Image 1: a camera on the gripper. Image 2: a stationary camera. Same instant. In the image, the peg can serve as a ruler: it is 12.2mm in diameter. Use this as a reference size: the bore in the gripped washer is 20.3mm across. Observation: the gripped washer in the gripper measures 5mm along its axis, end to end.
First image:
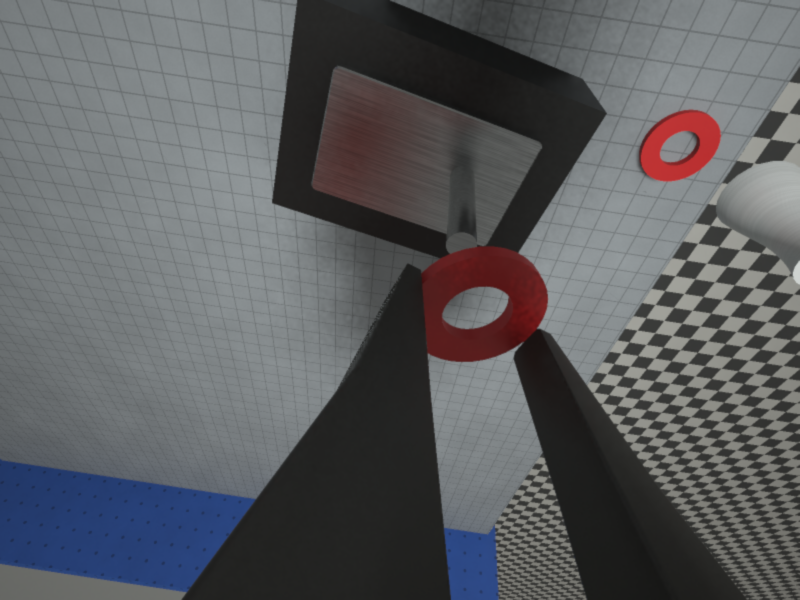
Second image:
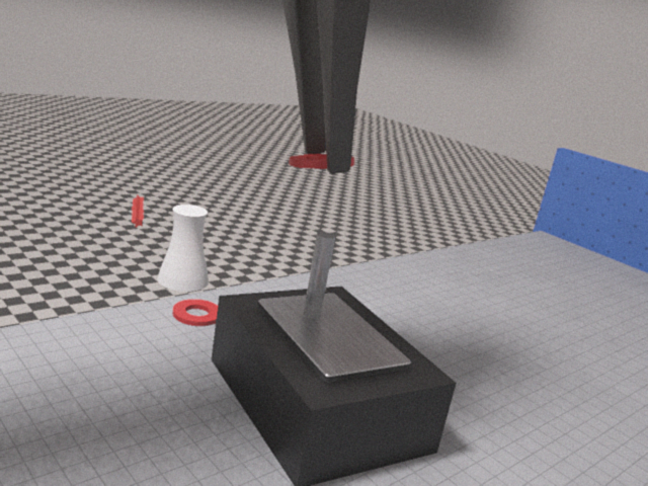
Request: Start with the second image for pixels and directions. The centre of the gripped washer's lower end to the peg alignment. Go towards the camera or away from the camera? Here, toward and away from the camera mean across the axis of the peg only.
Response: Away
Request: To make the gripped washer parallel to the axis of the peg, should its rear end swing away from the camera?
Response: No
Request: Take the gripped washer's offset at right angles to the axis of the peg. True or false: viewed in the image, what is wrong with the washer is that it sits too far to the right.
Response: False
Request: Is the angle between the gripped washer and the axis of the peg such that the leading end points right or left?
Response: Right
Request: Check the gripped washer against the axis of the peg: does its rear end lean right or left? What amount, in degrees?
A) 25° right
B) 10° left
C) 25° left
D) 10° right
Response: B
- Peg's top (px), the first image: x=461, y=245
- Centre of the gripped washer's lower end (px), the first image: x=473, y=303
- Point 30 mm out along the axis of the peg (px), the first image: x=461, y=296
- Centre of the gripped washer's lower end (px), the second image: x=321, y=164
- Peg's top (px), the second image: x=326, y=235
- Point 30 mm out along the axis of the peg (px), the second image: x=333, y=191
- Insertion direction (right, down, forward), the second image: [-0.16, 0.93, 0.34]
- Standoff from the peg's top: 47.4 mm
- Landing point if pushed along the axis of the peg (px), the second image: x=309, y=236
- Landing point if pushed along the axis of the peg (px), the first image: x=471, y=217
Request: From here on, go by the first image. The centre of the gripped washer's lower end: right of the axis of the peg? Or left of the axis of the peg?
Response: Right
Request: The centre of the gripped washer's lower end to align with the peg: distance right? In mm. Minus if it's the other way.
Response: -4.0
